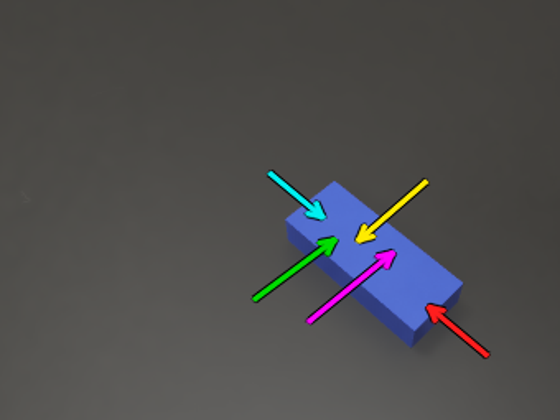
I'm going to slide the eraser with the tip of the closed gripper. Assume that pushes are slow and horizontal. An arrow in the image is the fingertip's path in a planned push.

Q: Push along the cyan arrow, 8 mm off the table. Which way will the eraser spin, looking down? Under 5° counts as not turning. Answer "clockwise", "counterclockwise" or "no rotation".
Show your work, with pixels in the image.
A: The push goes from [270, 173] to [322, 216].
In the image, it goes mostly right.
The center of mass is at [370, 260].
The push's line passes through the center of mass.
Pushing right, through the center of mass, slides it with almost no turn.
Answer: no rotation
